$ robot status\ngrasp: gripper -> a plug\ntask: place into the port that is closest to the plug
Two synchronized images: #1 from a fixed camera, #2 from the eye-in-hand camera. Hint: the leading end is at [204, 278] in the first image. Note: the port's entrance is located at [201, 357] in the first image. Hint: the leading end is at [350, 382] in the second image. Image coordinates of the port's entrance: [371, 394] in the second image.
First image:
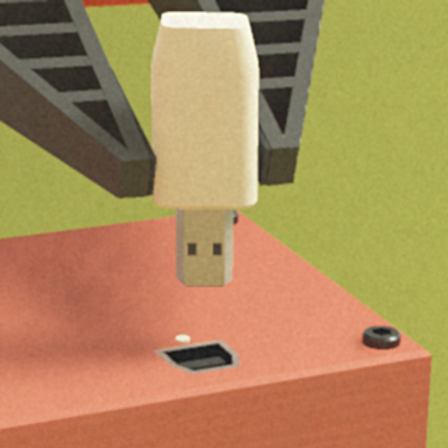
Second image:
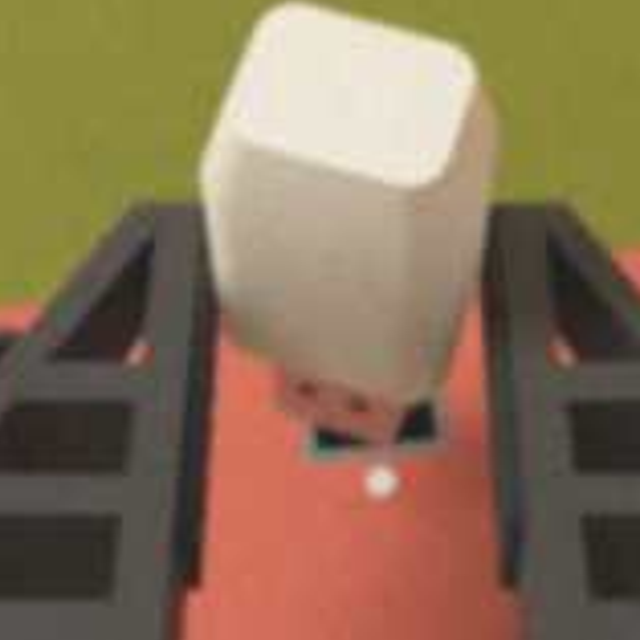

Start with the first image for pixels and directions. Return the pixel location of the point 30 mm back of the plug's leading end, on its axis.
[204, 71]
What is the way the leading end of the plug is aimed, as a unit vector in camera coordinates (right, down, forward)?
[-0.04, 0.91, 0.40]
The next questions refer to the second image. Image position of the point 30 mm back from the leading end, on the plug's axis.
[350, 162]
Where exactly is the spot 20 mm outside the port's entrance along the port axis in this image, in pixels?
[372, 267]
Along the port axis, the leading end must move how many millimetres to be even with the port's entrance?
10.6 mm
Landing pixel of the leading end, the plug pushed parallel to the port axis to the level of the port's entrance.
[351, 442]
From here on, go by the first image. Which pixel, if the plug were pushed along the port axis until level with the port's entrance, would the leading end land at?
[203, 346]
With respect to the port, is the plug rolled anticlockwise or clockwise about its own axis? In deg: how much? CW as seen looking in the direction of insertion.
clockwise, 24°
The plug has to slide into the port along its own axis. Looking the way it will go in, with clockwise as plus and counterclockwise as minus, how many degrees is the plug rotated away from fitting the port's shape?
+24°
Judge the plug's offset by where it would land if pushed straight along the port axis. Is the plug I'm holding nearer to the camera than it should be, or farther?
It's farther than it should be.
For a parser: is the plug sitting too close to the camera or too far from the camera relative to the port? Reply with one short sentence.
It is too far from the camera.
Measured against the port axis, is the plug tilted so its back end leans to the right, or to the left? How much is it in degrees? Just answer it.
left, 1°
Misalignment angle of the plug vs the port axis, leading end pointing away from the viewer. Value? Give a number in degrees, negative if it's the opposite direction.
-1
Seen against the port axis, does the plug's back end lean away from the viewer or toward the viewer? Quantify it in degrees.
away, 1°
